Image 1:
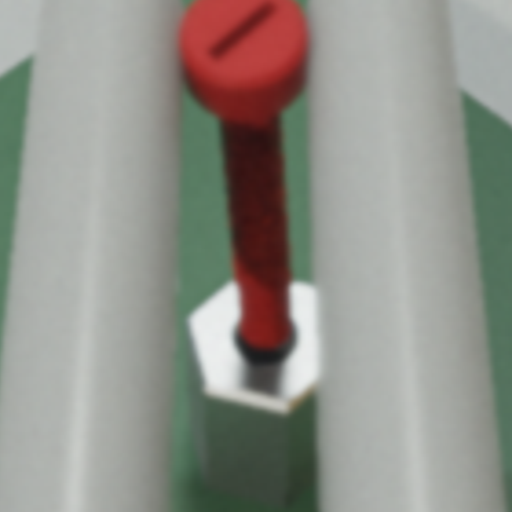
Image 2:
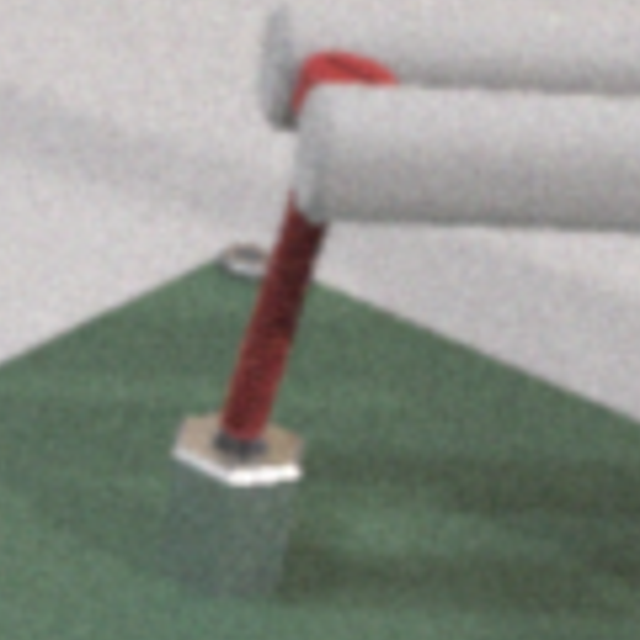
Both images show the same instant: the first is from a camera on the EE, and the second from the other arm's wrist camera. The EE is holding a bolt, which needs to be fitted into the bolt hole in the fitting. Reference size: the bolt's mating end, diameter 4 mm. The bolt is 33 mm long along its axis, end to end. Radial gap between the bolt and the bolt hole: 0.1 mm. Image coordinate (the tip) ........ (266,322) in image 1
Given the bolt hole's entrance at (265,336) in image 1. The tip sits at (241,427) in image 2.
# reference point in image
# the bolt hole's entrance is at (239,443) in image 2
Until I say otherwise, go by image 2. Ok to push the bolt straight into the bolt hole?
Not yet. Swing the bolt's top 7.1 degrees to the left, pivoting on its tip. Then push it straight in.
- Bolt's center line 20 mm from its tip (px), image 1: (253,158)
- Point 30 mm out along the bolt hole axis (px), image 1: (268,33)
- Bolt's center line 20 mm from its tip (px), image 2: (306,218)
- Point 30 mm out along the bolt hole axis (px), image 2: (291,112)
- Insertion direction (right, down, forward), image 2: [-0.07, 0.87, 0.49]
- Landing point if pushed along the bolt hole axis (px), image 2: (239,442)
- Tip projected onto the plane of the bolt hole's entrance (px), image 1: (266,335)
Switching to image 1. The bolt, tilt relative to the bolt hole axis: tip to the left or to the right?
Right
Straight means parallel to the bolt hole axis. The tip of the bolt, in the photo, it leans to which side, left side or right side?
right
